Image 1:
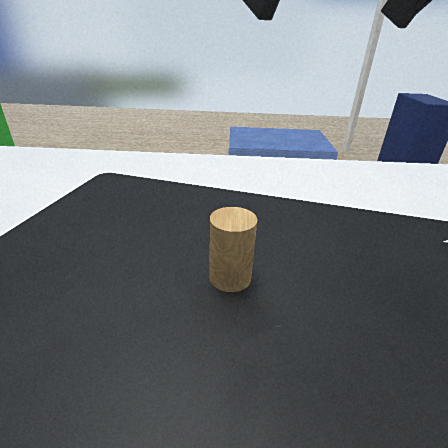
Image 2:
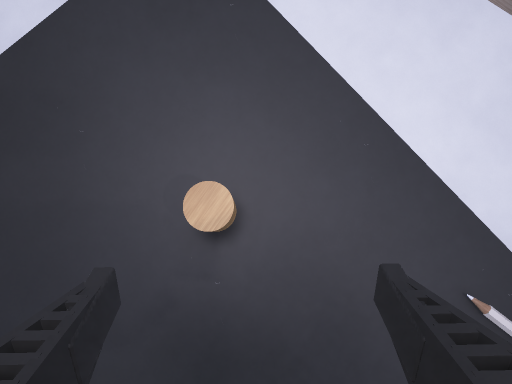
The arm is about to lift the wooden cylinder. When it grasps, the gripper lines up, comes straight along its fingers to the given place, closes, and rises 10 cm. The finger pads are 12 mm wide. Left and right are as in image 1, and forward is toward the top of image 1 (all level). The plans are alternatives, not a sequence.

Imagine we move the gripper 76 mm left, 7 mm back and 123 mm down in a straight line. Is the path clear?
No.

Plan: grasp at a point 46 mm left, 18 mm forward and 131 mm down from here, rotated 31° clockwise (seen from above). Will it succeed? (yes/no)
yes

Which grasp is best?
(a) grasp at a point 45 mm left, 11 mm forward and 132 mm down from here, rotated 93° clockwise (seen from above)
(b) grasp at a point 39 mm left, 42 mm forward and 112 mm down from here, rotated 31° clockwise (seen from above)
(a)

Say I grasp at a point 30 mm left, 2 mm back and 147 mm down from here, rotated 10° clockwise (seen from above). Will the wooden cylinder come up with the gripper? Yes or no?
No

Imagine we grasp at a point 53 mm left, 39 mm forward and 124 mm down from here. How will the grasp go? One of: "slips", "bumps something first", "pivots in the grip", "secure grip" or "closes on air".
slips

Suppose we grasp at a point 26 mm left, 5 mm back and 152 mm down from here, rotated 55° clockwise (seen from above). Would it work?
No.

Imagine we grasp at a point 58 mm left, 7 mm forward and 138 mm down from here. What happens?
It's held firmly, and lifts cleanly.

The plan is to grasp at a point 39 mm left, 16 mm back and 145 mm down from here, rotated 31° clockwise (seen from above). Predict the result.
The fingers miss it, and close on air.

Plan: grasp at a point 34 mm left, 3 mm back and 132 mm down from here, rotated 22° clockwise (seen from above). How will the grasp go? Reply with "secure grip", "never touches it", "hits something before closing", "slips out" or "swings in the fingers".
slips out
